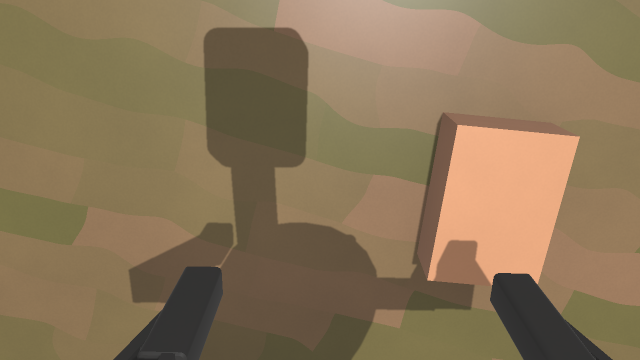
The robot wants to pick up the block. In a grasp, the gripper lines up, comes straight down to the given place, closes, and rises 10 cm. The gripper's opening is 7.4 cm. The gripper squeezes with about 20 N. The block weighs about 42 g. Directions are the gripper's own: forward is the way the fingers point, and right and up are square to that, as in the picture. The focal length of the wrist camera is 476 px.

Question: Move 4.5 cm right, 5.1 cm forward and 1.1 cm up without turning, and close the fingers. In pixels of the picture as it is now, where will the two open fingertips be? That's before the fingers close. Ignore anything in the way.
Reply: [371, 184] and [572, 188]

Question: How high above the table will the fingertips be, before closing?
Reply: 0.5 cm

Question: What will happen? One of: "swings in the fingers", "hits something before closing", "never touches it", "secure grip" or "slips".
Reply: secure grip

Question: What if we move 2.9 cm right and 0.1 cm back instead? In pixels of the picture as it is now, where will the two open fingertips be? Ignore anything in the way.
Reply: [326, 285] and [597, 291]

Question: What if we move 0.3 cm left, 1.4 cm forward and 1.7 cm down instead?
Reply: [225, 305] and [460, 310]
